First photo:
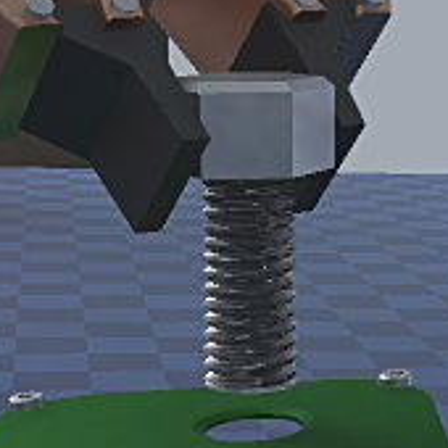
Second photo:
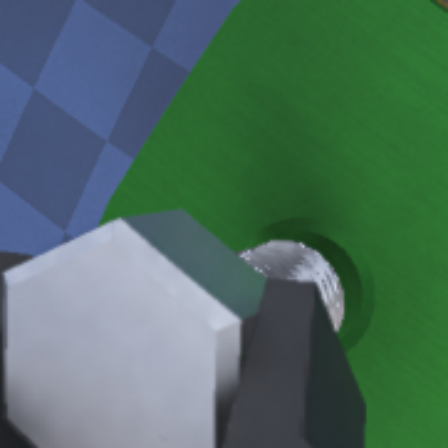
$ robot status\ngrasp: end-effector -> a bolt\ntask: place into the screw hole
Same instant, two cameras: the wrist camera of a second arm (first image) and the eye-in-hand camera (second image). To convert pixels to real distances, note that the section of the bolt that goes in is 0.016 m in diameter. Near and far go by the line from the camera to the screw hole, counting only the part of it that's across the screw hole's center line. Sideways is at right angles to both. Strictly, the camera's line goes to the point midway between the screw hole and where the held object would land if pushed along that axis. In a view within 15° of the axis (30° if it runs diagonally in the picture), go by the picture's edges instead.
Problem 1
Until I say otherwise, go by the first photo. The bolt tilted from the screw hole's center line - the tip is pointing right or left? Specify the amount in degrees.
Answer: 2 degrees left
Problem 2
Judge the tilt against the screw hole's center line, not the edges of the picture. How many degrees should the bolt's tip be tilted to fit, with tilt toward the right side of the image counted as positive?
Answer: 2°
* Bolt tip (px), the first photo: (251,384)
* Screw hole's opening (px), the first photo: (253,423)
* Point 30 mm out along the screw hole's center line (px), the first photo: (244,247)
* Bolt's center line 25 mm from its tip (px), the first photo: (249,237)
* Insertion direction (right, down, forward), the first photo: [0.04, 0.99, 0.11]
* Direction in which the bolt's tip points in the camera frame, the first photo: [0.01, 1.00, 0.10]
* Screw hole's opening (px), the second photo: (304,290)
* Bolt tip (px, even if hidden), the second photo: (290,298)
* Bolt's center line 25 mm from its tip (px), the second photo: (217,329)
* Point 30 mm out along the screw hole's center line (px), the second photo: (228,331)
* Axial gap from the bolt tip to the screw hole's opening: 6.6 mm
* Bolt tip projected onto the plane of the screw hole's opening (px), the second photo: (304,290)
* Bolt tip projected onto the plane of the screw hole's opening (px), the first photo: (253,423)
